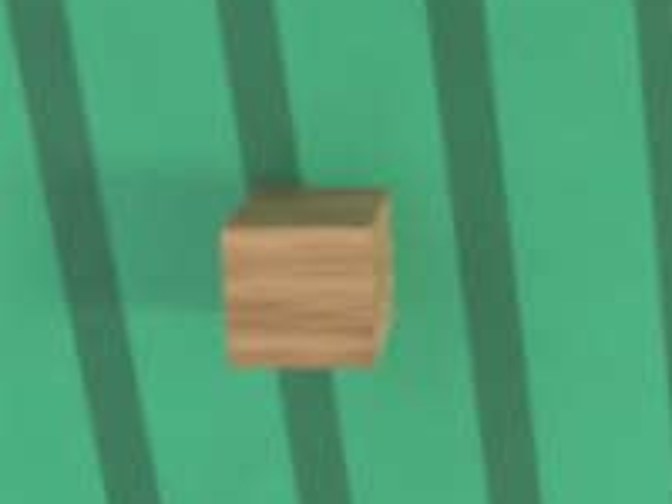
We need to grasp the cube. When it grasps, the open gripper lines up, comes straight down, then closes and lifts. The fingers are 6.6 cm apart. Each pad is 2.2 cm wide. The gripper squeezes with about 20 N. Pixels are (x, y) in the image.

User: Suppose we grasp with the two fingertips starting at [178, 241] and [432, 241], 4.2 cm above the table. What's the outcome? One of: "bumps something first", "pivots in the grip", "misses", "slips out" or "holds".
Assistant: misses
